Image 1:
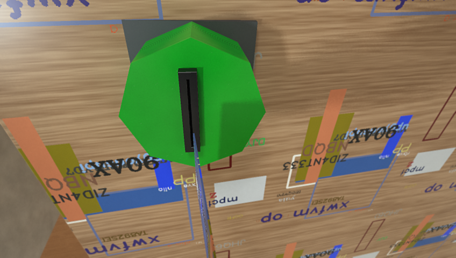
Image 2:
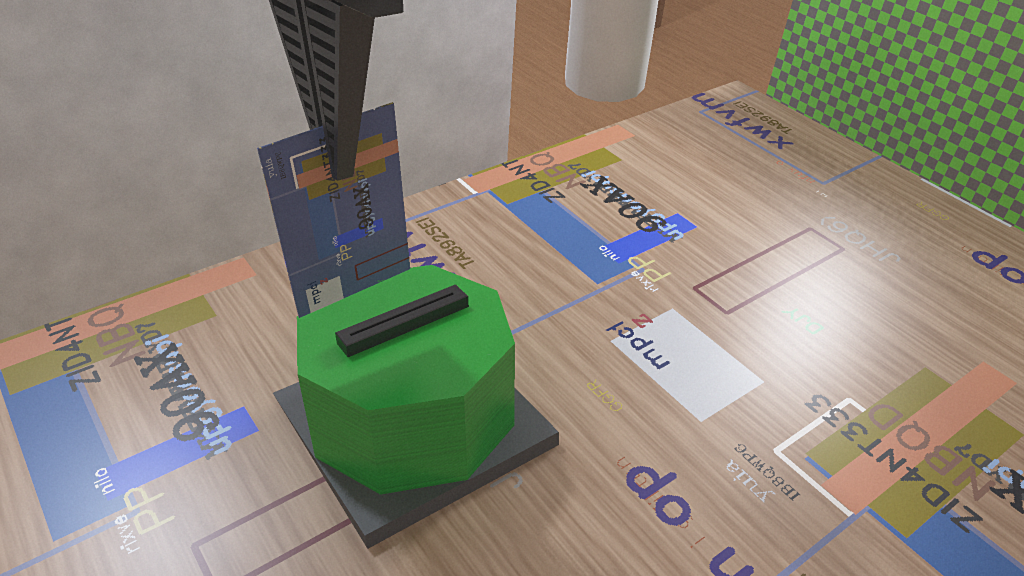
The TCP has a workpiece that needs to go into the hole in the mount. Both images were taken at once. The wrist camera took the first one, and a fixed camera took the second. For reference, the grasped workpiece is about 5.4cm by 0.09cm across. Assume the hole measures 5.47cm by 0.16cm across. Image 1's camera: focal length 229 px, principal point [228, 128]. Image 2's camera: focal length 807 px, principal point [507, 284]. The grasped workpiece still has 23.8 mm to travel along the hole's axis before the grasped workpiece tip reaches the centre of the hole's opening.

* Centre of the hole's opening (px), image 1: [190, 116]
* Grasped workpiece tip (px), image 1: [195, 164]
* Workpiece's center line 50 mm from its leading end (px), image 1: [207, 236]
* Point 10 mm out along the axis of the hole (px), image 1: [190, 124]
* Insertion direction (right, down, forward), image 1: [-0.12, -0.56, 0.82]
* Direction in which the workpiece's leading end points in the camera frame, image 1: [-0.22, -0.61, 0.76]
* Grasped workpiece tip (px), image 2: [356, 292]
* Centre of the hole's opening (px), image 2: [403, 313]
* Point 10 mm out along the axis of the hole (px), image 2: [401, 296]
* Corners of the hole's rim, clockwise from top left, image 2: [351, 333], [450, 292], [452, 294], [352, 335]
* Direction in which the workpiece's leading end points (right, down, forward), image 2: [-0.01, 0.72, 0.70]
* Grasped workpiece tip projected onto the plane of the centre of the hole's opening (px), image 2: [362, 334]
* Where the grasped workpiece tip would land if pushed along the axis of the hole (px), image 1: [195, 142]
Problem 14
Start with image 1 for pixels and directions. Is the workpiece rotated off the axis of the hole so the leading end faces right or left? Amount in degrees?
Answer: Left, 7°
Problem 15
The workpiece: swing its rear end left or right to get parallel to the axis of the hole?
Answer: Left
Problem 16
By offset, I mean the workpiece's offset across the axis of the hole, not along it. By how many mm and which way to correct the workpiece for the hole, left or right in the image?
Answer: 4 mm left
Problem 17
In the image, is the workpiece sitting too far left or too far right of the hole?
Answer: Right
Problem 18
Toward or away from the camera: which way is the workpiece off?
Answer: Away from the camera
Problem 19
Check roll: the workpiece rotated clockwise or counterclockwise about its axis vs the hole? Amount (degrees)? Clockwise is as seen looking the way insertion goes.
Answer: 0°
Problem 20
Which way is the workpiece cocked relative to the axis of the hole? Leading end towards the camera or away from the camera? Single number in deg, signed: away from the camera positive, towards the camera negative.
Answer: -3
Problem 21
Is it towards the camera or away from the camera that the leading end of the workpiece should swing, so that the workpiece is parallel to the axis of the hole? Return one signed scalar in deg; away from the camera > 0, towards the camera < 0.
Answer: +3
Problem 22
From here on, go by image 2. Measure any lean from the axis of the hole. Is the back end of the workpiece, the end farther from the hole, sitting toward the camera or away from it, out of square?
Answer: Toward the camera
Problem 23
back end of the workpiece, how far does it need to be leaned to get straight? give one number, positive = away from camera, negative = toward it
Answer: +7°
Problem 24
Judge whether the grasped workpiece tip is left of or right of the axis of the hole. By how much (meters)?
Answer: Left, 0.020 m
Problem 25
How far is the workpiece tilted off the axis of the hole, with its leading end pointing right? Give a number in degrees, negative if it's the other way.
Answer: +1
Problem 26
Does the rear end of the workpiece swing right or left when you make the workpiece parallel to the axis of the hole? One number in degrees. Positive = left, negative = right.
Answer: -1
